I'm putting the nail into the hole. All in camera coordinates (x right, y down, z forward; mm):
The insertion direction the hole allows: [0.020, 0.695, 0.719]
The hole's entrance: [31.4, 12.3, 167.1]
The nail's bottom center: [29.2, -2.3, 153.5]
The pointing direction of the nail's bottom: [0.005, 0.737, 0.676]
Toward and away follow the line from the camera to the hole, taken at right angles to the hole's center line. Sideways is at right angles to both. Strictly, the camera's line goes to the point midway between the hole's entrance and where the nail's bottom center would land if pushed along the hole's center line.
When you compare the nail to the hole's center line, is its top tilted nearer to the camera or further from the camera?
further

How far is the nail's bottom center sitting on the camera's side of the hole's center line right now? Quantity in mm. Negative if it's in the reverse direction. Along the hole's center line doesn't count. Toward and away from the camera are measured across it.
-0.5

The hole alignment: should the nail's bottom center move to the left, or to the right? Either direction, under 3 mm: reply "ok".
ok
